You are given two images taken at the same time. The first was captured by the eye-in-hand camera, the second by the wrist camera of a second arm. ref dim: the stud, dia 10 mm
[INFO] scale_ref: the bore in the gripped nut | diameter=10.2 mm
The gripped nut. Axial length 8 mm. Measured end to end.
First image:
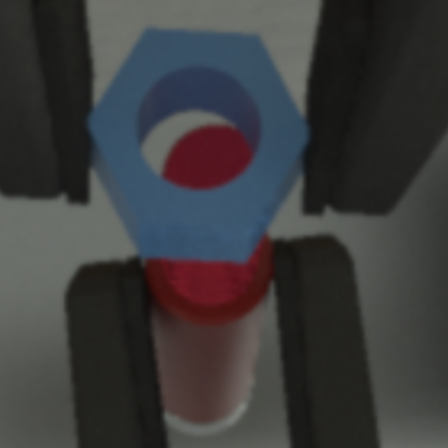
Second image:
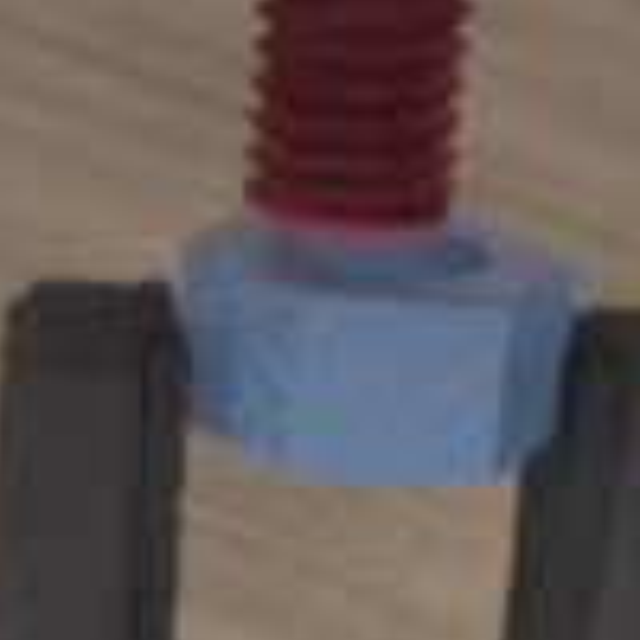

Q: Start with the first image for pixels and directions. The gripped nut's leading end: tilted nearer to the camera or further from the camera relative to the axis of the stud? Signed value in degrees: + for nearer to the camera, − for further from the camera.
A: 0
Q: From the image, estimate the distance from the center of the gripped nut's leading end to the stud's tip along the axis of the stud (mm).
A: 2 mm
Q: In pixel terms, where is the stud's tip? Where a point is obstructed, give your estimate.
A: [216, 176]
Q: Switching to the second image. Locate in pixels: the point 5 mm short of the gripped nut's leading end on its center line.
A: [372, 352]
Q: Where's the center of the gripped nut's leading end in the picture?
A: [382, 247]
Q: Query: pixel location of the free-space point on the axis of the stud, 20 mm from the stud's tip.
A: [312, 619]
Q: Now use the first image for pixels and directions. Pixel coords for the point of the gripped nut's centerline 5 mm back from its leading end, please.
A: [197, 145]
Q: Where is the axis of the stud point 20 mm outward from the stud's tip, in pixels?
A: [225, 72]
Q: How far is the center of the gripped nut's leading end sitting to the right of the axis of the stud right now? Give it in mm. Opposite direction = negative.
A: -2
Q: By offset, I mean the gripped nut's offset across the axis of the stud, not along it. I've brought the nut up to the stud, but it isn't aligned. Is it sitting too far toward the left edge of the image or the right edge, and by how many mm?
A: The left edge, 2 mm
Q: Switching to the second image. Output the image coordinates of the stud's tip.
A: [346, 212]
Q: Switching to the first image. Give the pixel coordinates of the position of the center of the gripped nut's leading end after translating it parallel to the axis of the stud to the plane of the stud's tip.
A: [196, 176]
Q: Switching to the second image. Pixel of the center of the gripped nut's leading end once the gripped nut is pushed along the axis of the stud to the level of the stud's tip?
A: [385, 214]
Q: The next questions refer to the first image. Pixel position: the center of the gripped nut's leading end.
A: [196, 169]
